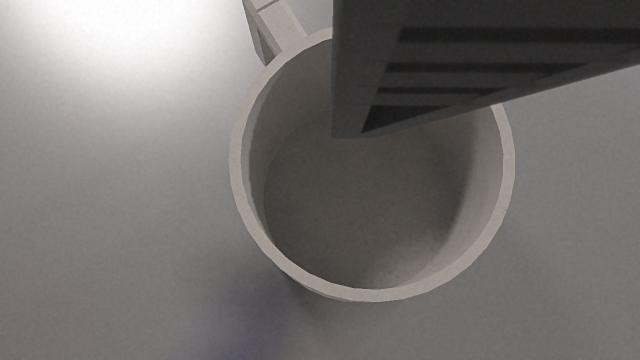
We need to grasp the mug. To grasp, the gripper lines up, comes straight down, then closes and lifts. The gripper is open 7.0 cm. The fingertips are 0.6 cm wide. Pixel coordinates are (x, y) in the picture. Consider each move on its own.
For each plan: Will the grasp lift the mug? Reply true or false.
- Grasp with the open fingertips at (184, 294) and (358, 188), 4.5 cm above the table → true
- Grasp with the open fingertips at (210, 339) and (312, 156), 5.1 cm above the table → true
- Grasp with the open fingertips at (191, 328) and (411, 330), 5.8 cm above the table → false
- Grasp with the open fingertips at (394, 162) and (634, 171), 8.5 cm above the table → false
